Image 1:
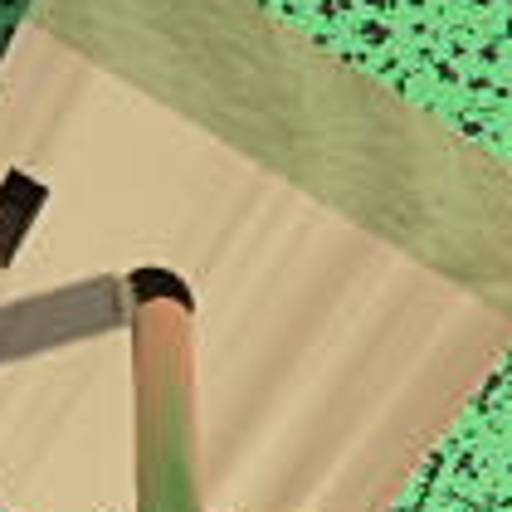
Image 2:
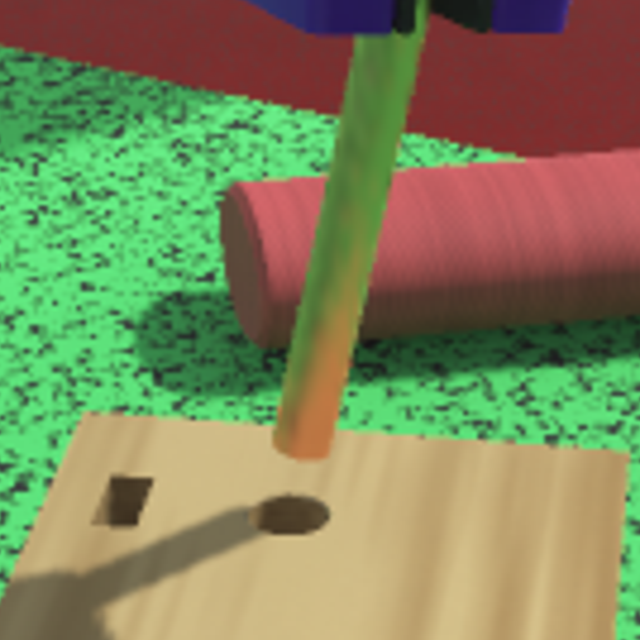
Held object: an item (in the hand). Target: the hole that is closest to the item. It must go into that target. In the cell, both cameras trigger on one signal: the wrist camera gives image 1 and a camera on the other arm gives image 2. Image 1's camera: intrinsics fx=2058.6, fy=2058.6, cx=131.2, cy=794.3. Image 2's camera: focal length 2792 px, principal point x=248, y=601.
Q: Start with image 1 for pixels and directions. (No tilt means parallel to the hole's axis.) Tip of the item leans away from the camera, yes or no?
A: No

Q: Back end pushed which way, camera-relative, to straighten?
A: Toward the camera.

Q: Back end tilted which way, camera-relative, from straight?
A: Away from the camera.

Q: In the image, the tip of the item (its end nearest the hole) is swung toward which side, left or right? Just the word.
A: left

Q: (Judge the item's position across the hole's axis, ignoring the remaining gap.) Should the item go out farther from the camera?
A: Yes

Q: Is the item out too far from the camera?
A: No

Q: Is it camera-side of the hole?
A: Yes.

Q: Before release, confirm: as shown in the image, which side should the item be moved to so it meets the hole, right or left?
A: Left

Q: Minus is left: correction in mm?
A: -1.3 mm
